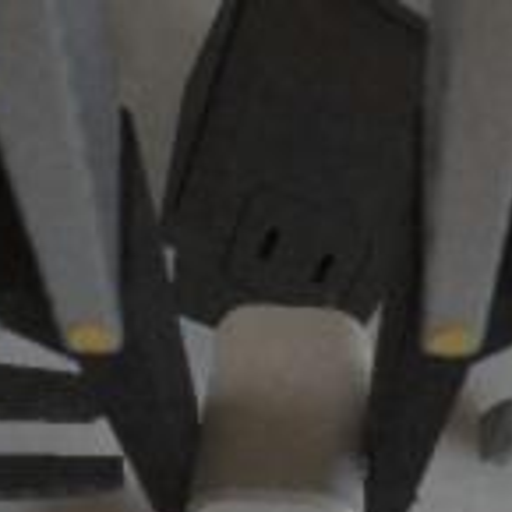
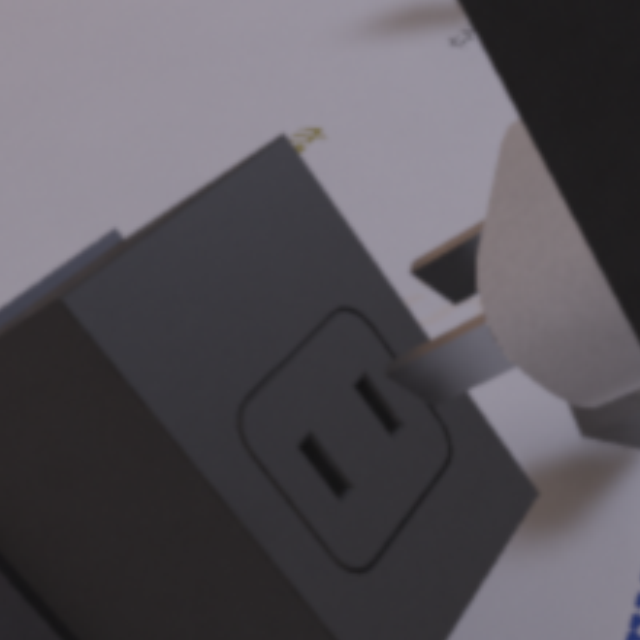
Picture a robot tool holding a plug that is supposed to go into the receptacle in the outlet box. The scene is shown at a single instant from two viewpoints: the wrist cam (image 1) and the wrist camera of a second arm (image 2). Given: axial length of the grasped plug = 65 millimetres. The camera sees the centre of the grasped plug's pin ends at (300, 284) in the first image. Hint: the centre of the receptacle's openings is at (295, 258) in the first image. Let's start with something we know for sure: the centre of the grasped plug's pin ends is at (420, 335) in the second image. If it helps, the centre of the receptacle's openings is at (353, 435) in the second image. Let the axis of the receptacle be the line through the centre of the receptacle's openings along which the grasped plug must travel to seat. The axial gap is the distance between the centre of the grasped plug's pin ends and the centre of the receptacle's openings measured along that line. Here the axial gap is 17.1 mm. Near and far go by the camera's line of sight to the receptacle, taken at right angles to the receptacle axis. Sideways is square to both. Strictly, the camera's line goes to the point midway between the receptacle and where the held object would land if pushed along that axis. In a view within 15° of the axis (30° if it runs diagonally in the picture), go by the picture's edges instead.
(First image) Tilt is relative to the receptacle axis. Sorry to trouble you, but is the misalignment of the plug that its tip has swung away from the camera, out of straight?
Yes
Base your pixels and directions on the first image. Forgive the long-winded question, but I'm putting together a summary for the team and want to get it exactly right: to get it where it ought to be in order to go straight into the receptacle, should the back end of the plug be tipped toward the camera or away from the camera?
Away
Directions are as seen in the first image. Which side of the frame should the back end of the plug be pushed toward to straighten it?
Right
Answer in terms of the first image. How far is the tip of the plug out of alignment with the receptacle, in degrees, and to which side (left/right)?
3.7 degrees, right
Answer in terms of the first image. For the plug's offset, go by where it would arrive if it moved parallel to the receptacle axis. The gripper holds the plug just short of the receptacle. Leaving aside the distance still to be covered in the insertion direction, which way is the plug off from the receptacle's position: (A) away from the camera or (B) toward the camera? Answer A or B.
B
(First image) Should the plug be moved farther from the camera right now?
Yes
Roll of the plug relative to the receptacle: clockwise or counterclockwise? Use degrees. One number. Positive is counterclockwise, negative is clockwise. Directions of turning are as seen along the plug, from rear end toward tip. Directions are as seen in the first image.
24.8
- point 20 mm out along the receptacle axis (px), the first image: (294, 329)
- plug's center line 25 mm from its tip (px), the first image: (290, 373)
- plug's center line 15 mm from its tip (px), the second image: (525, 278)
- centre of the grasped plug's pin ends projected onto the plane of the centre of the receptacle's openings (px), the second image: (305, 393)
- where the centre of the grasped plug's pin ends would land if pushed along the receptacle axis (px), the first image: (301, 223)
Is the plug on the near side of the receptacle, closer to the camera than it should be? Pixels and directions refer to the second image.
Yes
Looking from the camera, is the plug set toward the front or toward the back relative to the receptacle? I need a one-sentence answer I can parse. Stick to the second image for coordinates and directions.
It is set toward the front.
